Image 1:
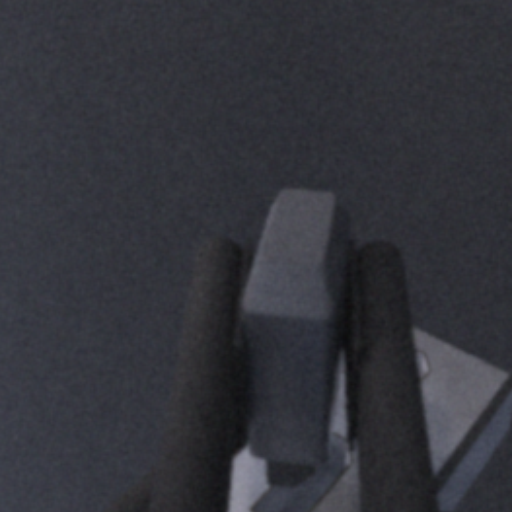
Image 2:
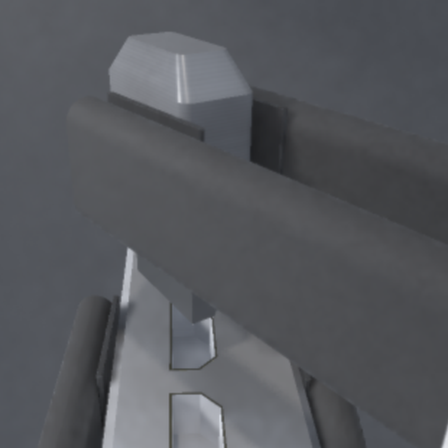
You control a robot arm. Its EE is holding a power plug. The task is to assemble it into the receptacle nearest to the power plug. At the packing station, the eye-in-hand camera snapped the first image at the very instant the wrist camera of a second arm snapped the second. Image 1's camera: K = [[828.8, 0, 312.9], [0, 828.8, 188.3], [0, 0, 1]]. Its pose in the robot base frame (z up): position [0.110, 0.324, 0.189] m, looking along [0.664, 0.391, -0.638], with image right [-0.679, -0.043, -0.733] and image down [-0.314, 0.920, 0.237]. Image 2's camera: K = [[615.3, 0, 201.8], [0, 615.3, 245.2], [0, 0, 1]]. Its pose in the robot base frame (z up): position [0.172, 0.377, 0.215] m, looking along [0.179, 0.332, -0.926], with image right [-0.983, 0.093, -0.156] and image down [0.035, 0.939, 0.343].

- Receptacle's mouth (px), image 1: (308,478)
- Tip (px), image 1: (299,436)
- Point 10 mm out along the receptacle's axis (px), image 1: (309,443)
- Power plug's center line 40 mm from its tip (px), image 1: (300,265)
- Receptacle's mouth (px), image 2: (192,332)
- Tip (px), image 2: (180,290)
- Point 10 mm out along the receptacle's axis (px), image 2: (192,292)
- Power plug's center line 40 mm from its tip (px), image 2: (176,91)
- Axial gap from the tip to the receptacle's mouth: 10.5 mm
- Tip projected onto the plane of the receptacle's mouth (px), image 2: (181,332)
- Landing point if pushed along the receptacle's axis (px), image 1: (298,473)
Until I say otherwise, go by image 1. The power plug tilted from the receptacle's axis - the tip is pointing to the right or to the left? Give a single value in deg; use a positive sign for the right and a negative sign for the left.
0
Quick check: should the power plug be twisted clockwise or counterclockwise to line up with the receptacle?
clockwise
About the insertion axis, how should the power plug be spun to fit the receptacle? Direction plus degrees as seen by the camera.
CW 29°
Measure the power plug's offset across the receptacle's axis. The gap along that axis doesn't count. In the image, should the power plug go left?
No
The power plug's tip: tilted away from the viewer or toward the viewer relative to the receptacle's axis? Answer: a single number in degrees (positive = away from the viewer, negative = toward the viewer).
0
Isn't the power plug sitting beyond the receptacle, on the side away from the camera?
Yes
